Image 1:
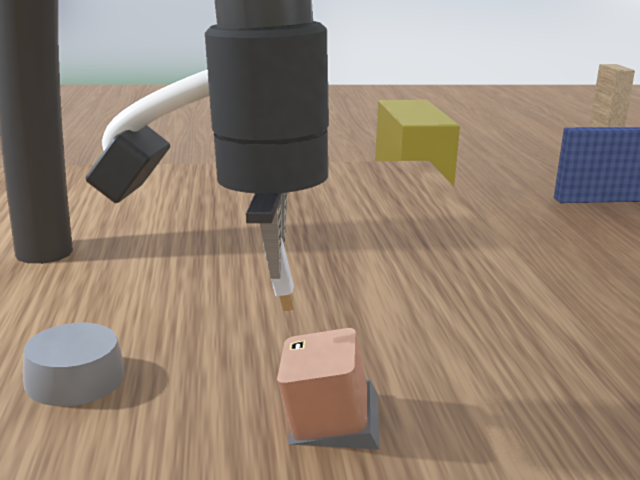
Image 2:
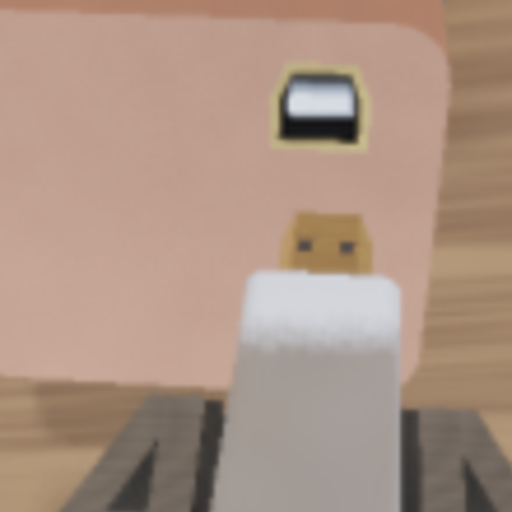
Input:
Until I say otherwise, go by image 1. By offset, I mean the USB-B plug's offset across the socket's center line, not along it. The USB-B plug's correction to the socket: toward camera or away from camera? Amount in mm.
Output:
Toward camera, 1 mm.
